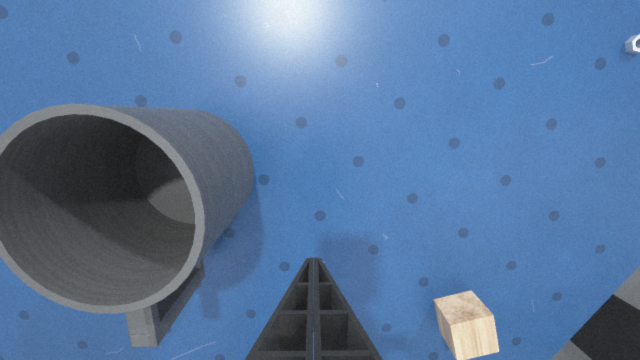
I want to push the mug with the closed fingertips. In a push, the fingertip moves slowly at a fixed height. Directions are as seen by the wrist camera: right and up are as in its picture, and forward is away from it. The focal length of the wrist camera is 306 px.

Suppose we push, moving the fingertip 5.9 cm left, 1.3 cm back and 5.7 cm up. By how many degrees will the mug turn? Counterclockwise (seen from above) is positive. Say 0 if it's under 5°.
32
